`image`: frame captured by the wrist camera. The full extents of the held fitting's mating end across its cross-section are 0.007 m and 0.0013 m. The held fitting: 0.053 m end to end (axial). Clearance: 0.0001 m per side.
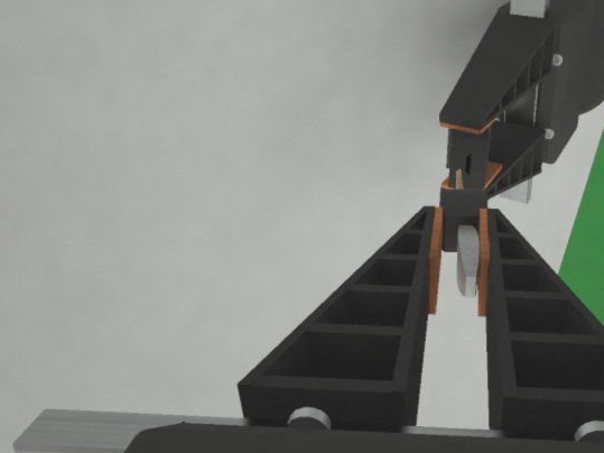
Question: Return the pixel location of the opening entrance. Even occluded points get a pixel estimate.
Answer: [468, 164]
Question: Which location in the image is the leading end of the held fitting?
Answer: [458, 178]
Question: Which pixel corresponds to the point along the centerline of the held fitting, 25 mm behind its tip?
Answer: [462, 220]
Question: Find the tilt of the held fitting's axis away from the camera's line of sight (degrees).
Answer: 26
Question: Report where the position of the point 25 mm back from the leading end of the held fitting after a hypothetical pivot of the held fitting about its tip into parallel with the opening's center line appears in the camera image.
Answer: [455, 218]
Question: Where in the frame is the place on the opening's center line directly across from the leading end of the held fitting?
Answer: [468, 173]
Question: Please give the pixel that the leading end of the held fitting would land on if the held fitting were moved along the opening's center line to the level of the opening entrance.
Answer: [458, 169]
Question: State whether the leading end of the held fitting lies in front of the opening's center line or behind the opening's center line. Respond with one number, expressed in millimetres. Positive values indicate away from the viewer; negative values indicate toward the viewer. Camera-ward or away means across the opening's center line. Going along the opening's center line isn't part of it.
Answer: +1.8
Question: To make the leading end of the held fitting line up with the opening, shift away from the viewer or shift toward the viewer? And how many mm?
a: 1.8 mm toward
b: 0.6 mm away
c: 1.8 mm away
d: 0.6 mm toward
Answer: a
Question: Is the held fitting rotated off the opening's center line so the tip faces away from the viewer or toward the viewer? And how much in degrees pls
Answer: 1° toward
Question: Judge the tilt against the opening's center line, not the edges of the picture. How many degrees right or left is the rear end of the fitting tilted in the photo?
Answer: 4° right.
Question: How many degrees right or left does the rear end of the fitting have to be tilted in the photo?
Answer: 4° left.
